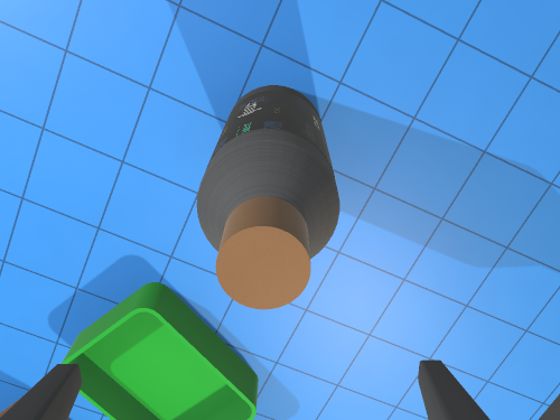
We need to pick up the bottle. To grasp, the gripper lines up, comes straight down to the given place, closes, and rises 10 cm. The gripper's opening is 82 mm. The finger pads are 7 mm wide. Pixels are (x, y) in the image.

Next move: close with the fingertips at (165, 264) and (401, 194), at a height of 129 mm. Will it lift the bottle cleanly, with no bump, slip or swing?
Yes.
